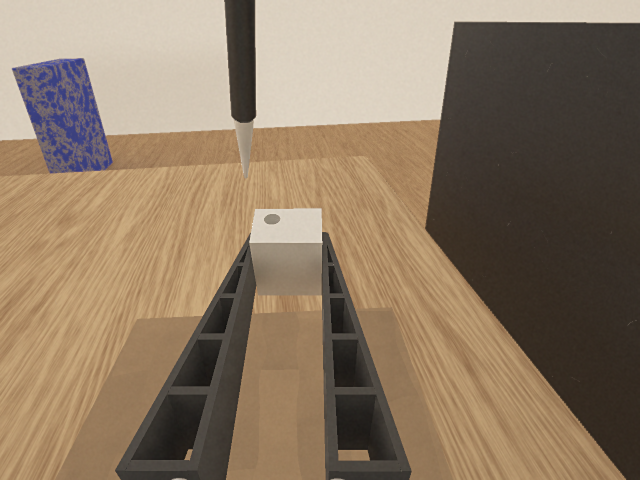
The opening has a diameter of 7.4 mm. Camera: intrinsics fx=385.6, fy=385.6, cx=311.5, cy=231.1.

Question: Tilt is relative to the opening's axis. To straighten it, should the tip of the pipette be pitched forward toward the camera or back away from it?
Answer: The tip should be pitched forward toward the camera.
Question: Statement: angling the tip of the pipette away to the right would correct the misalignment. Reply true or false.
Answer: true
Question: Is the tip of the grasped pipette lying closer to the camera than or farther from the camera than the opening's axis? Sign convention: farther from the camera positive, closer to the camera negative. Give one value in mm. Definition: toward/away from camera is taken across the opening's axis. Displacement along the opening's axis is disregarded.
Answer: -8
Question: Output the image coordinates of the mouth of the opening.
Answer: (272, 219)
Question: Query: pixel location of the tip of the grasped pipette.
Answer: (245, 177)
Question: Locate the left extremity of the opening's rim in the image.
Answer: (263, 220)
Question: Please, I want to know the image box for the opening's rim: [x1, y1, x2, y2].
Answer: [263, 213, 280, 224]
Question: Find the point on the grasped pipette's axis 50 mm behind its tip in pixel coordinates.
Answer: (241, 40)
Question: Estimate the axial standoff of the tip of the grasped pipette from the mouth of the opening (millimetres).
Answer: 29 mm
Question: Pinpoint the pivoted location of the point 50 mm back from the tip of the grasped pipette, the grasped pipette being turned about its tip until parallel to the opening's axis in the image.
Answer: (224, 36)
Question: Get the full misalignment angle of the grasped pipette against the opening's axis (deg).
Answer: 7°
